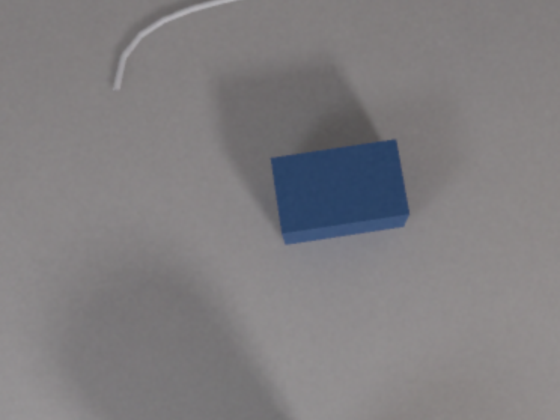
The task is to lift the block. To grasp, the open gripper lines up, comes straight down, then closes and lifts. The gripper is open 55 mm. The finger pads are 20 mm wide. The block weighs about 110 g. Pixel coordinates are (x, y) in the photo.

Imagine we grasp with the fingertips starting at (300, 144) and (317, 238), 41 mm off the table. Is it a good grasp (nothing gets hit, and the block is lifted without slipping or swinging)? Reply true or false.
false
